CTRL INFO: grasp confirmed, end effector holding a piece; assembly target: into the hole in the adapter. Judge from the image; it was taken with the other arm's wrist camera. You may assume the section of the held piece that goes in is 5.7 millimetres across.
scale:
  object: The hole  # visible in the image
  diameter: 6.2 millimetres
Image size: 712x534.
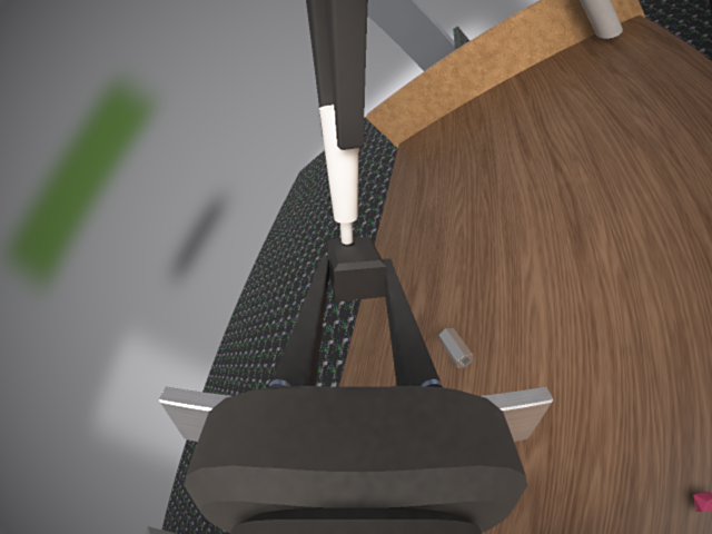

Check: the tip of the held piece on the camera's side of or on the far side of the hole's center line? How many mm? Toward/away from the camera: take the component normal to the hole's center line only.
Far side, 2.3 mm
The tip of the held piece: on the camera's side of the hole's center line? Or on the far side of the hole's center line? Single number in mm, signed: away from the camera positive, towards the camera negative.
2.3
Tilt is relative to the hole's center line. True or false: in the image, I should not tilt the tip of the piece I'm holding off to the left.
False
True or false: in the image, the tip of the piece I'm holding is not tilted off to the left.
True
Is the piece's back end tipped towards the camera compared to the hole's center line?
Yes
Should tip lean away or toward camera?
toward
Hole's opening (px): (348, 243)
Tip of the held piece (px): (347, 241)
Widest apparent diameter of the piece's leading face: 11 px
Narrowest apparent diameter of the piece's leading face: 6 px
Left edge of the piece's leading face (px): (341, 241)
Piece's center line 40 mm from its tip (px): (342, 164)
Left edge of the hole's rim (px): (342, 244)
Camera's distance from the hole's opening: 15.7 cm
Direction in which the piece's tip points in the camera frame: [0.04, 0.80, 0.60]
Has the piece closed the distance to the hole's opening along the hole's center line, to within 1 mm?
Yes
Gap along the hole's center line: 0.5 mm
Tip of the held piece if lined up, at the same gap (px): (348, 243)
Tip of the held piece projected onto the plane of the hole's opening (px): (347, 242)
